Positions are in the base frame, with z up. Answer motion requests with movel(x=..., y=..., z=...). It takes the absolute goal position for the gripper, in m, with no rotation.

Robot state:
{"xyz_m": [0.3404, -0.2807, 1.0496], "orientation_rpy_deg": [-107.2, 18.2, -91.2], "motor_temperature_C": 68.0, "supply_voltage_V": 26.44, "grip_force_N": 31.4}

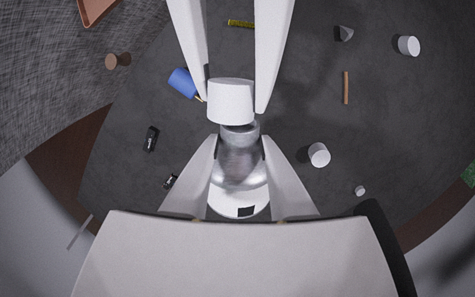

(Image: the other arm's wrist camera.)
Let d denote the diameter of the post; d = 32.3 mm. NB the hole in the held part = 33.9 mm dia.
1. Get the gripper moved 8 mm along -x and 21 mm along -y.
movel(x=0.3324, y=-0.3017, z=1.0496)
